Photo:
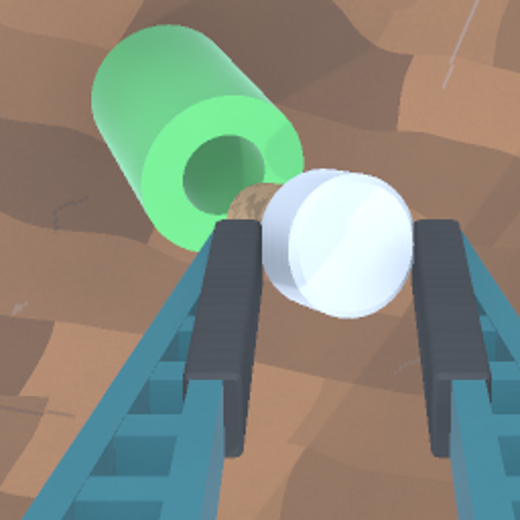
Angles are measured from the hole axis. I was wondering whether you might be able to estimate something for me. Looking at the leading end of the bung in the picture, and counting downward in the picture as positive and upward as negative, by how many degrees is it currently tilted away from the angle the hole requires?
+18°
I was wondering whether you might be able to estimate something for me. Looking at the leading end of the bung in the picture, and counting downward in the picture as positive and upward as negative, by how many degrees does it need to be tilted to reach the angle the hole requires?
-18°
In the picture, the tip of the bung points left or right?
left
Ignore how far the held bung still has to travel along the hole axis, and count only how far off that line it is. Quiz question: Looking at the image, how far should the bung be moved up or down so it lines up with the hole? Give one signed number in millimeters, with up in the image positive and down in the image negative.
+3 mm
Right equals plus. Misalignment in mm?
2 mm
